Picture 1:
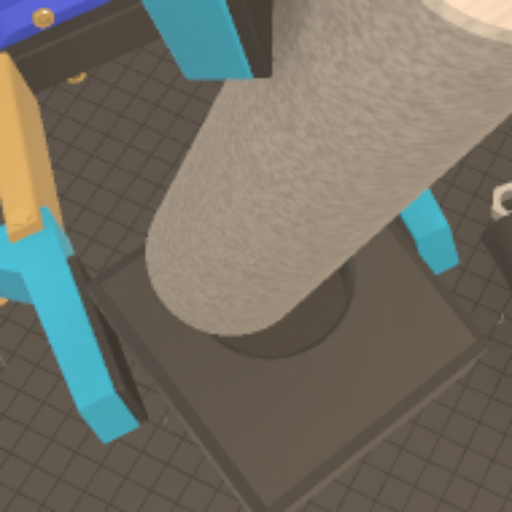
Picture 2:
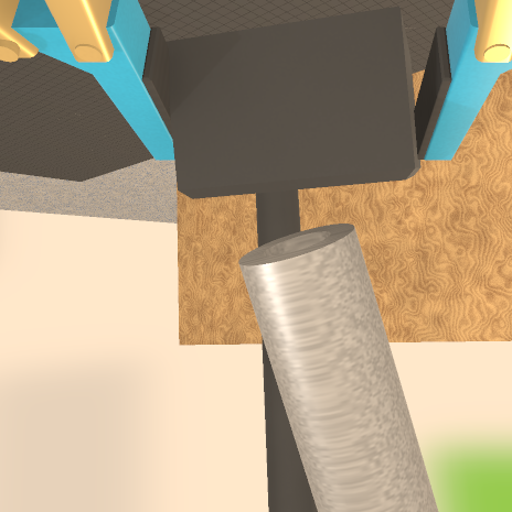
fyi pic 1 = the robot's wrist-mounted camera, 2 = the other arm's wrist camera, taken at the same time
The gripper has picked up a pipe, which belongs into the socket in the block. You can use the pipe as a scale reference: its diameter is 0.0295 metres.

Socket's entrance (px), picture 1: (271, 275)
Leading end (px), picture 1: (230, 253)
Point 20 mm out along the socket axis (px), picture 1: (272, 250)
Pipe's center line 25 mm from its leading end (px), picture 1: (259, 216)
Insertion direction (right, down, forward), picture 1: [-0.16, 0.33, 0.93]
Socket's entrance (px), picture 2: (317, 186)
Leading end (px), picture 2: (296, 243)
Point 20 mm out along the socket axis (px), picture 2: (324, 265)
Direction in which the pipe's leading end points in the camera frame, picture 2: [-0.28, -0.95, -0.09]
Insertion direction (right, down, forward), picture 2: [-0.09, -1.00, -0.01]
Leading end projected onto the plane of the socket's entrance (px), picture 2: (291, 189)
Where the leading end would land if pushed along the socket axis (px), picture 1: (232, 270)
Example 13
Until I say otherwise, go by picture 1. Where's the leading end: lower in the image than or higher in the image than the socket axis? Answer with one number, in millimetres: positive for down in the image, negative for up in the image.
-0.7
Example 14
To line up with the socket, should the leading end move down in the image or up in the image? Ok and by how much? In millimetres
0.7 mm down
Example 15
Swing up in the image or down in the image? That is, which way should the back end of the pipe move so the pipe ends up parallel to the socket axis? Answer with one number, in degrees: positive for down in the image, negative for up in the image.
1
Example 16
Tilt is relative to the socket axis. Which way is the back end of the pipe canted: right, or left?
It's canted right.
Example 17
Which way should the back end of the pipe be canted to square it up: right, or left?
It should be canted left.
